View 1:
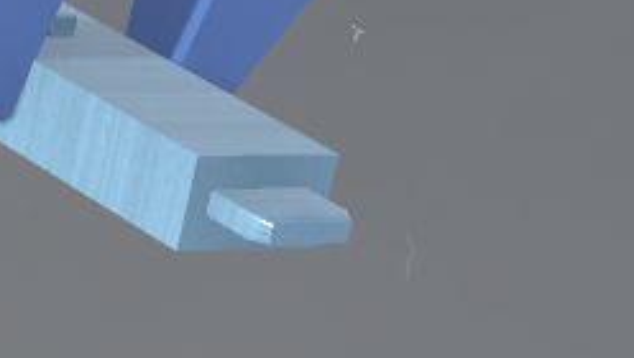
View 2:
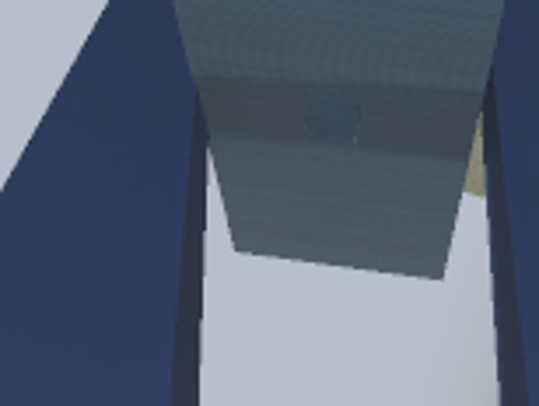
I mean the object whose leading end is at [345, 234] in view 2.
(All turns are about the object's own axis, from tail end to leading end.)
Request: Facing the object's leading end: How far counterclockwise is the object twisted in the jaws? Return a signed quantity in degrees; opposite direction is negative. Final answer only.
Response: 8
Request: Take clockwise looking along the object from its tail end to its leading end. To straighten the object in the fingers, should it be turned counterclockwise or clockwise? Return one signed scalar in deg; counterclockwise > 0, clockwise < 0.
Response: 8
